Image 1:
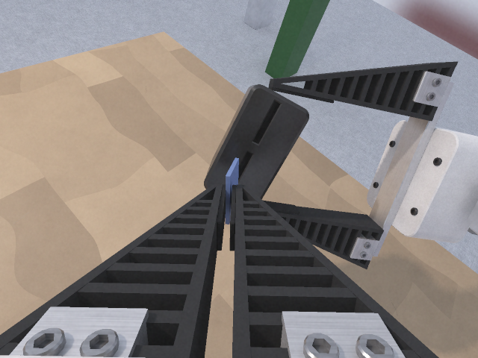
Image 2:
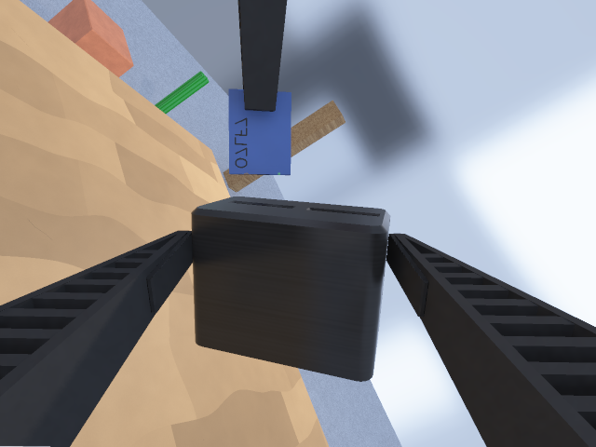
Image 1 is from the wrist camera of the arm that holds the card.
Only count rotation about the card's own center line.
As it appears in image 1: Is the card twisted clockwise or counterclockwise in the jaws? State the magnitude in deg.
0°
